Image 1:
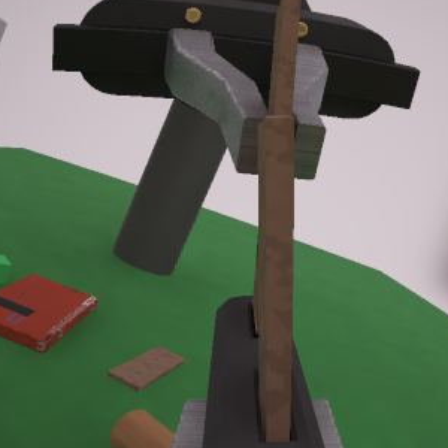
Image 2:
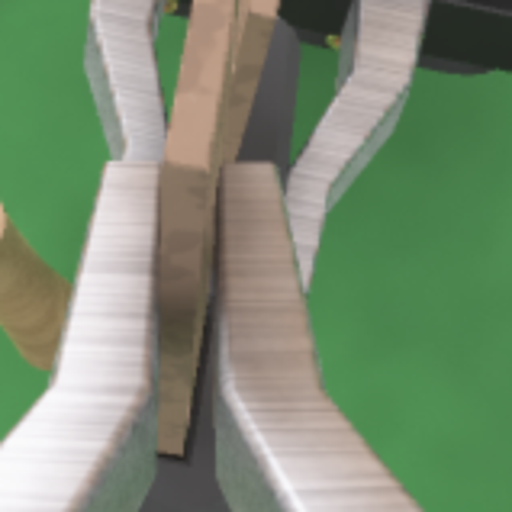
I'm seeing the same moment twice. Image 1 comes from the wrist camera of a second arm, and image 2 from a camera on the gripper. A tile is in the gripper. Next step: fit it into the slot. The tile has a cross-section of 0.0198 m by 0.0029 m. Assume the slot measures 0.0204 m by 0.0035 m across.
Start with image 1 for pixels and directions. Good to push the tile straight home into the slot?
Not yet. Tilt the tile's tail end 5° to the left, pivoting on its tip. Then guide it straight in.
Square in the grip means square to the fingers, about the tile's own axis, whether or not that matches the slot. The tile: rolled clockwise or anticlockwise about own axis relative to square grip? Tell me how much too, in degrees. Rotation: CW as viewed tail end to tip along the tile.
Clockwise, 8°
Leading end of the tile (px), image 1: (261, 317)
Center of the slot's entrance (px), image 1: (260, 318)
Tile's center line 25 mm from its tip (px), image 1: (271, 194)
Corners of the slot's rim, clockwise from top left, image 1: (250, 303), (266, 302), (272, 336), (253, 337)
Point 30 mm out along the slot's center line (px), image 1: (260, 169)
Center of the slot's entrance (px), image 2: (183, 375)
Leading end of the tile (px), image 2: (183, 374)
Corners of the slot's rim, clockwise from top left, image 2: (182, 295), (211, 300), (185, 459), (154, 454)
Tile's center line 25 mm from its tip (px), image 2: (189, 284)
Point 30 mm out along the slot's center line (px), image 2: (219, 268)
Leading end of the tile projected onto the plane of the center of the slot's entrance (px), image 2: (182, 375)
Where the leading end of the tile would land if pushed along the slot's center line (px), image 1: (261, 318)
